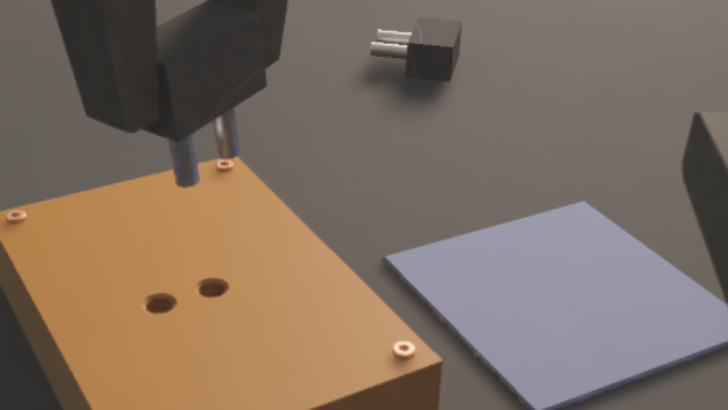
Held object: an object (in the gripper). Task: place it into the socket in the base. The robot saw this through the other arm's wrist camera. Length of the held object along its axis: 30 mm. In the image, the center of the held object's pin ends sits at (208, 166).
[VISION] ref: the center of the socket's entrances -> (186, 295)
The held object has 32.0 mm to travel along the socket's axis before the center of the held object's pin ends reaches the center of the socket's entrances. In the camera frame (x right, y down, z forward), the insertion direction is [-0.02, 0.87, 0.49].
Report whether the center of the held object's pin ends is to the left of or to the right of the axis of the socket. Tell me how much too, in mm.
6.0 mm right

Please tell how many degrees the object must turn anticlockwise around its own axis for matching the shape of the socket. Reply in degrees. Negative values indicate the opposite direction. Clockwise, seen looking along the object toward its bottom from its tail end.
-24

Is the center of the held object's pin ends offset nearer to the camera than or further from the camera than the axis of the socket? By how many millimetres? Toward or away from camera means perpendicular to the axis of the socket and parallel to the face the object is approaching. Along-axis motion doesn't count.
2.1 mm nearer

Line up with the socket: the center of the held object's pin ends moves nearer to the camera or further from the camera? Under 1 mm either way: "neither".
Further

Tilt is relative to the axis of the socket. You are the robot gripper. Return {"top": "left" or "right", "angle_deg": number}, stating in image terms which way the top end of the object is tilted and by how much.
{"top": "left", "angle_deg": 5}

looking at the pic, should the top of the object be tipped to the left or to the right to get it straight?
right

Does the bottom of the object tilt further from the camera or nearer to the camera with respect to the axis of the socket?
Further
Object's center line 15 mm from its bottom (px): (198, 99)
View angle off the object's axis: 59°
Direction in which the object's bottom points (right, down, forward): [0.06, 0.84, 0.53]
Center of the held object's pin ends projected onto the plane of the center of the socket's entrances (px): (214, 299)
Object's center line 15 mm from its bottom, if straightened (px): (205, 98)
